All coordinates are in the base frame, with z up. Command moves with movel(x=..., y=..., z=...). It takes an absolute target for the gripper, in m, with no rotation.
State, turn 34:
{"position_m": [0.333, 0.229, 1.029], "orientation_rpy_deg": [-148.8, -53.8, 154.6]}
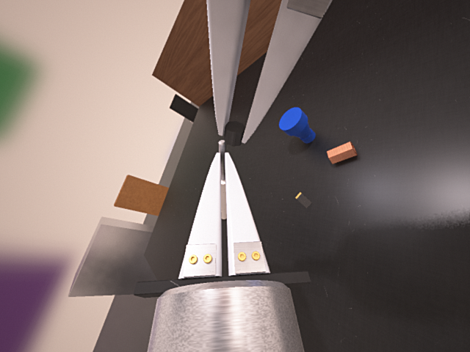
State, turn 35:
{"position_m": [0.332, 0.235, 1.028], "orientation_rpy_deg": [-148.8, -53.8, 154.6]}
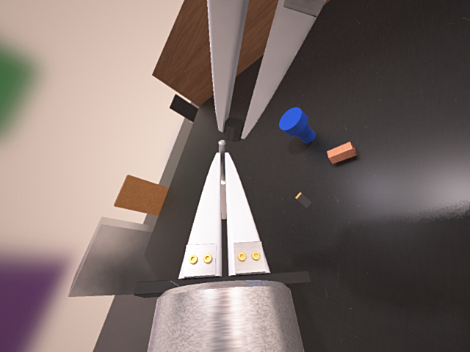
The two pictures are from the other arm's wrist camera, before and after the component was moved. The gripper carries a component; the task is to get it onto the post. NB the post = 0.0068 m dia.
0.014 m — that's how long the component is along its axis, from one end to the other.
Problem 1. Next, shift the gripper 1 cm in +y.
movel(x=0.332, y=0.245, z=1.028)

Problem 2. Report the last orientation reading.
[-148.8, -53.8, 154.6]
